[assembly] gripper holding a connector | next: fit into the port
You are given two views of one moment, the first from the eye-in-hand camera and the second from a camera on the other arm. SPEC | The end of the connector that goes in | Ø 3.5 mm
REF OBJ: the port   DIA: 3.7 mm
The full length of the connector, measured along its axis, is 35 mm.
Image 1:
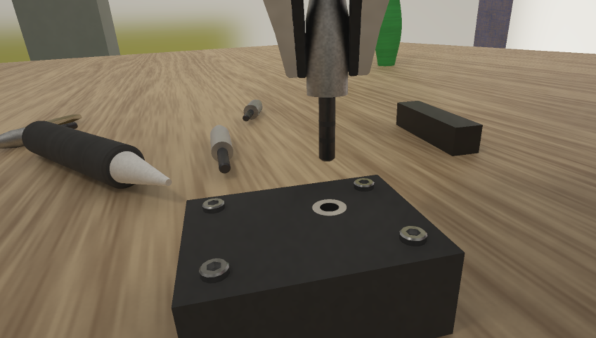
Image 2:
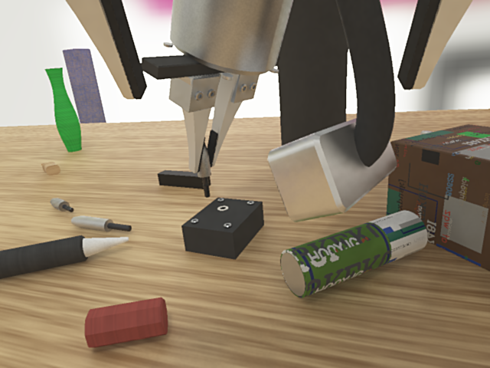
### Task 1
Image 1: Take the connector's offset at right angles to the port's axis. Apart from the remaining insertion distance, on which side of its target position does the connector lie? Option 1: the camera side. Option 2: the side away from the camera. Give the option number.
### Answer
2

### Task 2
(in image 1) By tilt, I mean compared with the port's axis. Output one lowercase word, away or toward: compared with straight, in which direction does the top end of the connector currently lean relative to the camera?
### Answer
away

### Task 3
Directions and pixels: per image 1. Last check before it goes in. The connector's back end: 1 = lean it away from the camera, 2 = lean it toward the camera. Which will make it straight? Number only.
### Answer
2
